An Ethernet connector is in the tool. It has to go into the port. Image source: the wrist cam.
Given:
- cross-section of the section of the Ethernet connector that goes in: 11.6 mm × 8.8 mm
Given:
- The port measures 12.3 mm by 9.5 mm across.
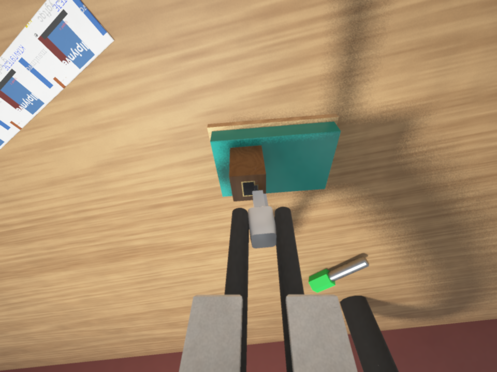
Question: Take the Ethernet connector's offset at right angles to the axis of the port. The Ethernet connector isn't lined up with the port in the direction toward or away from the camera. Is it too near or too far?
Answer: Too far

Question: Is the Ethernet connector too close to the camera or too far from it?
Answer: Too far

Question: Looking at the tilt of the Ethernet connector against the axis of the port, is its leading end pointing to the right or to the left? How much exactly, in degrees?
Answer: left, 1.3°

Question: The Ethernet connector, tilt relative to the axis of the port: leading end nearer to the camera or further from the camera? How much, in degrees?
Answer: further, 3.3°

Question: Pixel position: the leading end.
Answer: [257, 196]

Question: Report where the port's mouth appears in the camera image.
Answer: [248, 188]

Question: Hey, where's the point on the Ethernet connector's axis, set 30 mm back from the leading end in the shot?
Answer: [263, 234]

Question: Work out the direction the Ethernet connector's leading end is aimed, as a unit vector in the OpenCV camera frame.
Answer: [-0.06, -0.65, 0.75]

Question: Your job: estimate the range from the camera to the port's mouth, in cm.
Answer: 13.6 cm

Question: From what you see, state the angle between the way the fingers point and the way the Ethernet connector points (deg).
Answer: 5.8°

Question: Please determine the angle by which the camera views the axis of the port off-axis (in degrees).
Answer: 45.2°

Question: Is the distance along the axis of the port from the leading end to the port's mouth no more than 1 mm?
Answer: no

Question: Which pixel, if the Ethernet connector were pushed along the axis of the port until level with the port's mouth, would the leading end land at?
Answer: [257, 193]

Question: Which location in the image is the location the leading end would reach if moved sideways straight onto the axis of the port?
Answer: [249, 192]
